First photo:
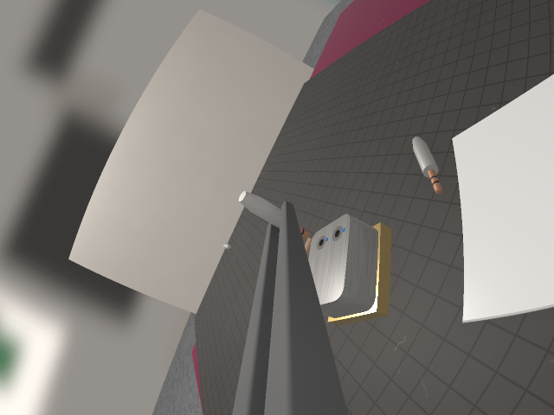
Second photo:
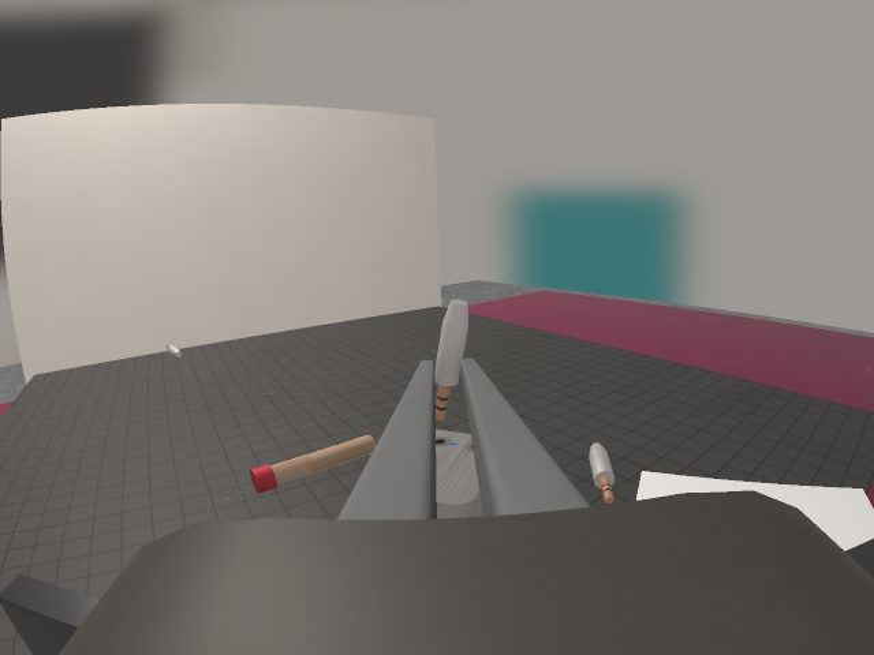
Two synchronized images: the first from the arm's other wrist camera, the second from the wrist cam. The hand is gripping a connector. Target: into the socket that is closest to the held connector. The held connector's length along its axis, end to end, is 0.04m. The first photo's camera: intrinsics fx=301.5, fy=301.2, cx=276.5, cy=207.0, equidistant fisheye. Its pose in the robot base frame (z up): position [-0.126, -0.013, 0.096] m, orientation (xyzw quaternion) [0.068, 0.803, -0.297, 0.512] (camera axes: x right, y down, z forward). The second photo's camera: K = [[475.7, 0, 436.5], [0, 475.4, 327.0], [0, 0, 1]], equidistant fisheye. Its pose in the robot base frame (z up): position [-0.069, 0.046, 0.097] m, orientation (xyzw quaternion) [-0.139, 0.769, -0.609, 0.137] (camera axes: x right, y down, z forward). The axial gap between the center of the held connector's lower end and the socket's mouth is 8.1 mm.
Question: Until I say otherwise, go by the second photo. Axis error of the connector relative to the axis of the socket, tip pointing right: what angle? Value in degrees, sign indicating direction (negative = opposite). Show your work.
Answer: Tip at [438, 418]
30 mm back along its center line: [454, 333]
If it were straight, that would be at [435, 329]
The difference has a component of 18.6 px right
At about 3.29 px/mm, that's 18.6 / 3.29 = 5.7 mm
Its tail end leans asin(5.7 / 30) = 11° that way, so its tip points left
=> -11
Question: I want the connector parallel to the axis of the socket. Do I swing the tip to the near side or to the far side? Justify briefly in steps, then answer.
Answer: If it were straight, the connector would be seen about 66° from end-on
It's seen about 60° from end-on
Its tail end leans 66 - 60 = 6° to the near side, so its tip points to the far side
=> near side
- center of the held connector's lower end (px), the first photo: [307, 235]
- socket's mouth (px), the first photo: [321, 242]
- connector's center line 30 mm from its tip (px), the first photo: [260, 207]
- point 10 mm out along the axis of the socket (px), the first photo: [304, 235]
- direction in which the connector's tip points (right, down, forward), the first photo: [0.75, 0.46, 0.48]
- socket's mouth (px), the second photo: [440, 441]
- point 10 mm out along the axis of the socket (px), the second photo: [438, 414]
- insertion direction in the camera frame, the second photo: [0.04, 0.97, 0.22]
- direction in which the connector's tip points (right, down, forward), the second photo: [-0.15, 0.93, 0.32]
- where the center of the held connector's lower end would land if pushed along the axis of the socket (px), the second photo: [439, 440]
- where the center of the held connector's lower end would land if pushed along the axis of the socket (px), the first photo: [321, 241]
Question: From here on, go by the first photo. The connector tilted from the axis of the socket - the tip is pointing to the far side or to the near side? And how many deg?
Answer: far side, 12 deg
